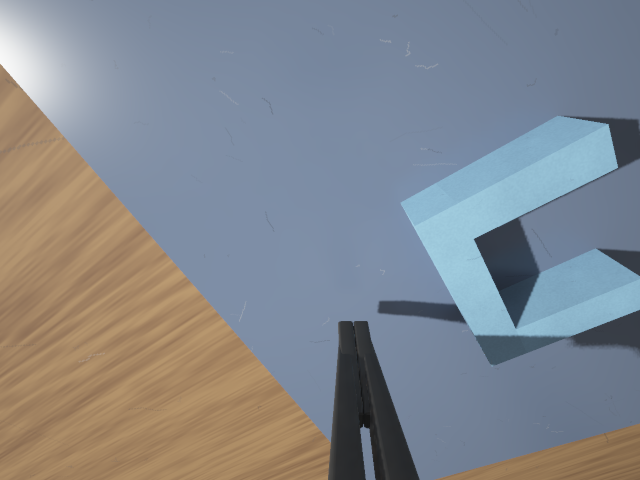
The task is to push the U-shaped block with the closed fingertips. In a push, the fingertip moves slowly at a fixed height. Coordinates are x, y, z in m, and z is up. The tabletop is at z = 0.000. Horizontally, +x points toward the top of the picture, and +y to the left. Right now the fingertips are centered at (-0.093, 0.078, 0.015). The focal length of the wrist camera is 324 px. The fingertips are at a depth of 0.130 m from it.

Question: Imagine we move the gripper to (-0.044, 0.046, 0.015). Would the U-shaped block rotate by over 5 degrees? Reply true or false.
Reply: true
